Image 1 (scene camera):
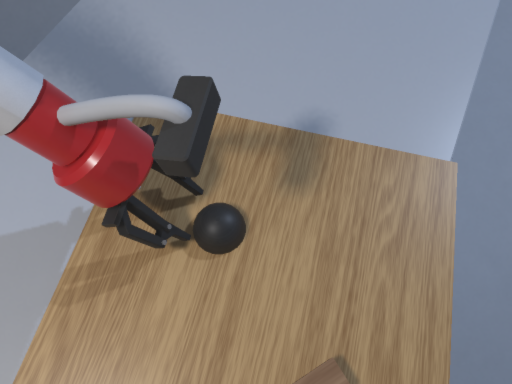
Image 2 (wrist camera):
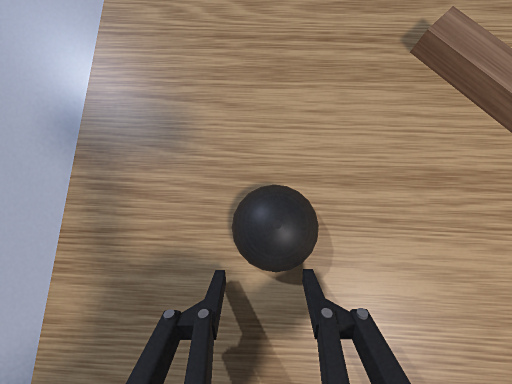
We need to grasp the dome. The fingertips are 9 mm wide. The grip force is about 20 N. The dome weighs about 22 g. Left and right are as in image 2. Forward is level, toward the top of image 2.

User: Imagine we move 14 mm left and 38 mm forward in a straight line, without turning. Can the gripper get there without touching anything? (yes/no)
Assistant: no
